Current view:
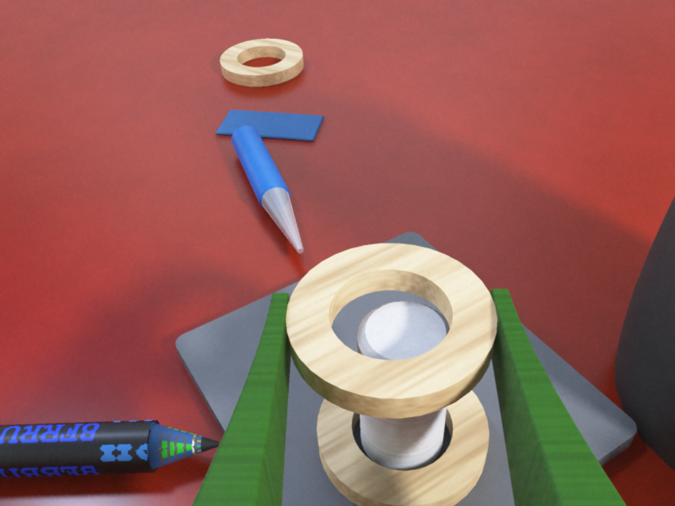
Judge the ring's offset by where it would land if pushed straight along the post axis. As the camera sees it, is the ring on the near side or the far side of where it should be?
the near side
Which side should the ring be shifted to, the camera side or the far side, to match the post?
The far side, 2 mm.
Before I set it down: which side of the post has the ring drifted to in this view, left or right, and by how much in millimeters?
Left, 4 millimeters
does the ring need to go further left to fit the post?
no
